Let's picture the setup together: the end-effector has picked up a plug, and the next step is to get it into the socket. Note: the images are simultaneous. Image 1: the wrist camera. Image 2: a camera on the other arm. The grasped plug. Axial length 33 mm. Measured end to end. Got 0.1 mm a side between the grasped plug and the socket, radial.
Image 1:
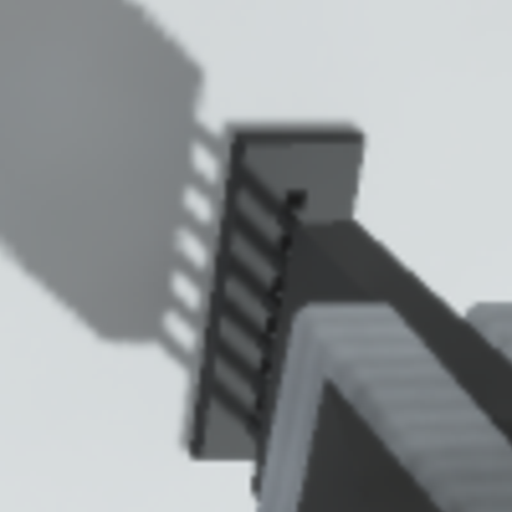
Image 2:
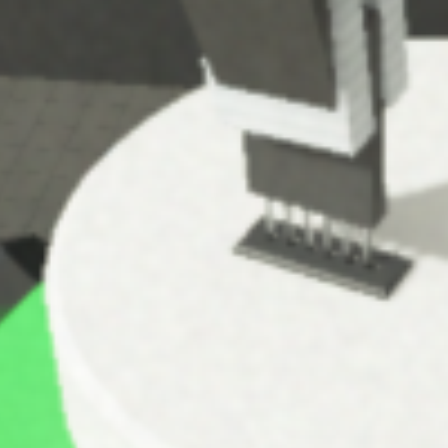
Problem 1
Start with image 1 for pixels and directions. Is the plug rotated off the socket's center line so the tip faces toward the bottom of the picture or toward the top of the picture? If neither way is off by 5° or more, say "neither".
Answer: neither

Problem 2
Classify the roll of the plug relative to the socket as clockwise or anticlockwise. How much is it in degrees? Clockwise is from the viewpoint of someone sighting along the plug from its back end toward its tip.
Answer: 1° clockwise

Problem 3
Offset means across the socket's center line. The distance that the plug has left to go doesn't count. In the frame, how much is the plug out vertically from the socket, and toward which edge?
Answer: 0.8 mm, toward the bottom edge

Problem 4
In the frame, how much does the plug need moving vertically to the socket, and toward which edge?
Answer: 0.8 mm, toward the top edge
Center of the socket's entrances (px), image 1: [279, 305]
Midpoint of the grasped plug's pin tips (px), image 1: [265, 319]
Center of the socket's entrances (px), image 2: [321, 251]
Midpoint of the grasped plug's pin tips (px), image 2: [318, 244]
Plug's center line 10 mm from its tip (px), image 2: [314, 176]
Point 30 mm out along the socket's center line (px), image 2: [315, 26]
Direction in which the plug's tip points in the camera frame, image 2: [0.03, 0.84, 0.54]
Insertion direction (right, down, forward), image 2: [0.01, 0.87, 0.50]
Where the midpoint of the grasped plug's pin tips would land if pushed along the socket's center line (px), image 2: [318, 245]
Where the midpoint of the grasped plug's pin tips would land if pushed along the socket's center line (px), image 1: [264, 318]

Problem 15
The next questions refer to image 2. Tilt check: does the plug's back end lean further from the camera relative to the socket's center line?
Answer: No

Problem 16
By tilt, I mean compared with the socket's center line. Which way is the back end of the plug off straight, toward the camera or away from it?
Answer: Toward the camera, by 2°.
